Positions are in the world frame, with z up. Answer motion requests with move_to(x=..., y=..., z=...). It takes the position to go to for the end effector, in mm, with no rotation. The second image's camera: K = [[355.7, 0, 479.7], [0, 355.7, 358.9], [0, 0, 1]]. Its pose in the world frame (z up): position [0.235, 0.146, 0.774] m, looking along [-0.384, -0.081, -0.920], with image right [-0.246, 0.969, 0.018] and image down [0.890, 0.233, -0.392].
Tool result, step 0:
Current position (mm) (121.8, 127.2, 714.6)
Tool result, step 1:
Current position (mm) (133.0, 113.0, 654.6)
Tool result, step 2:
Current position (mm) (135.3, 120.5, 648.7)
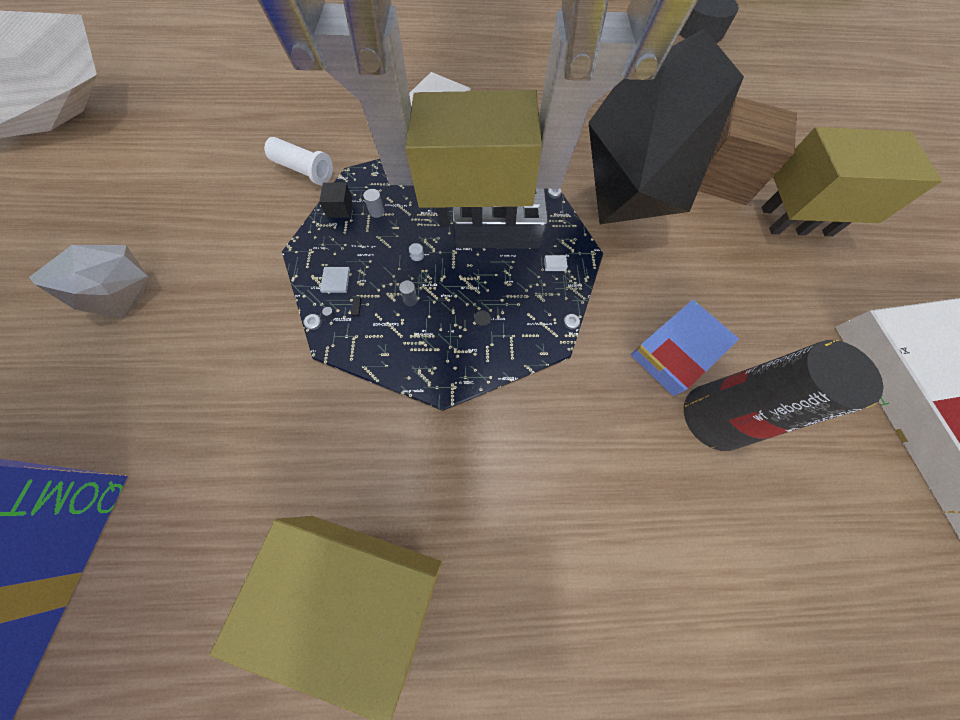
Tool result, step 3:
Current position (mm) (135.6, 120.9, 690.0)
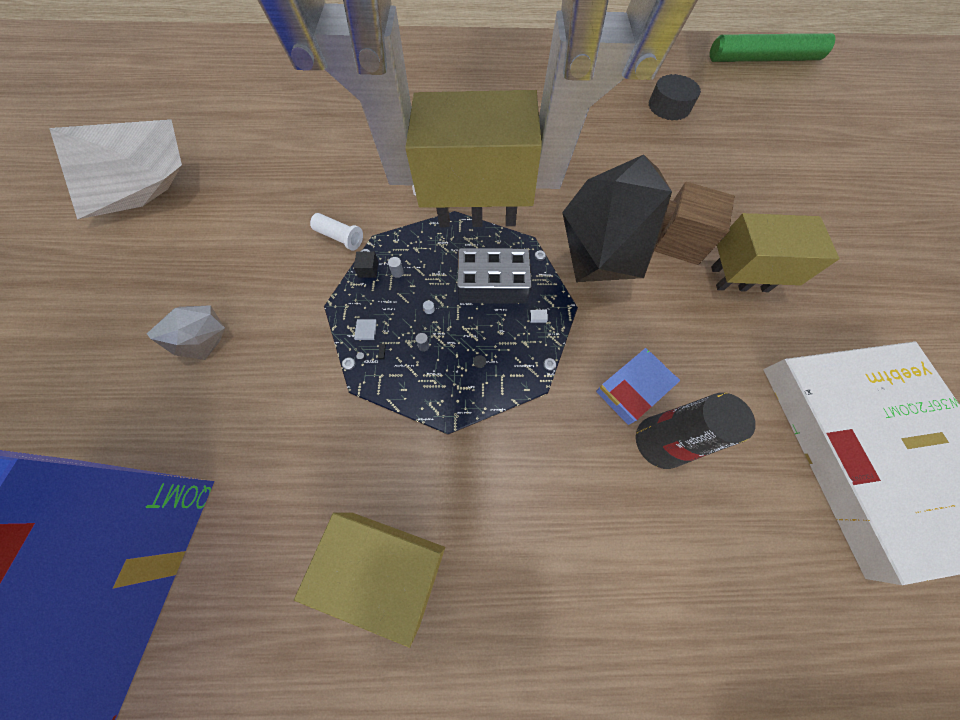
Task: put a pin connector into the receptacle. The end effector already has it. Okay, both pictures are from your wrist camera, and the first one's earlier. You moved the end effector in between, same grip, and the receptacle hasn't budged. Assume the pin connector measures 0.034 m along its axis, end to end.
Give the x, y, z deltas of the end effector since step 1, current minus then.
(2.6, 7.9, 35.4)
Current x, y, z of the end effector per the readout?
(135.6, 120.9, 690.0)
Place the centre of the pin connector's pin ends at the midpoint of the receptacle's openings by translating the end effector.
move_to(x=126.3, y=127.4, z=647.4)
